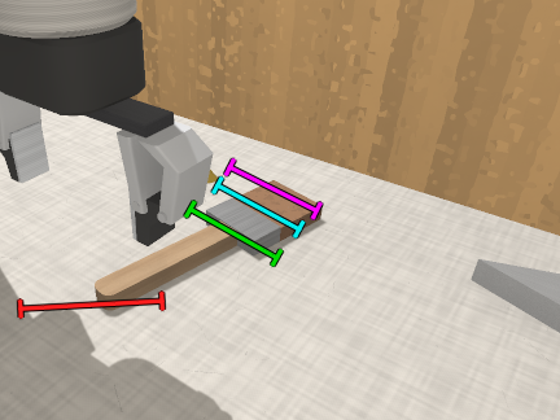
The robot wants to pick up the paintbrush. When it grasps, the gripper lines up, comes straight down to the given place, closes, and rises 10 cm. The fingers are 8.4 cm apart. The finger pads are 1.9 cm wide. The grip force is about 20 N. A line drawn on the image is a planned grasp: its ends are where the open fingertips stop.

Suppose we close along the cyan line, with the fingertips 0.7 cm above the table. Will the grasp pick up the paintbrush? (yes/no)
yes
